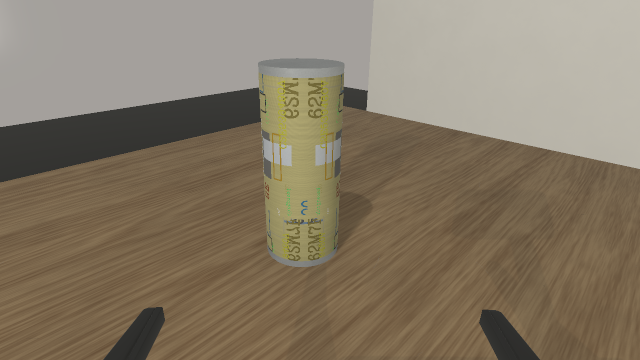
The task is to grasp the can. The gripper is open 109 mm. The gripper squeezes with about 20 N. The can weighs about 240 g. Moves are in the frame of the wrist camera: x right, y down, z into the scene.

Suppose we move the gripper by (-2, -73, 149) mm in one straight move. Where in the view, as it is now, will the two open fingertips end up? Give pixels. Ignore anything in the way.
(245, 143) and (391, 145)

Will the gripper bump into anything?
No

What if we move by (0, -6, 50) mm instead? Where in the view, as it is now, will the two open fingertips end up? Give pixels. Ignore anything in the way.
(208, 262) and (435, 264)

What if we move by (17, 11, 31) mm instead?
(234, 312) and (487, 314)

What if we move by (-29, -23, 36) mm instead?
(131, 232) and (378, 234)

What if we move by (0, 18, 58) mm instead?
(212, 307) and (430, 309)
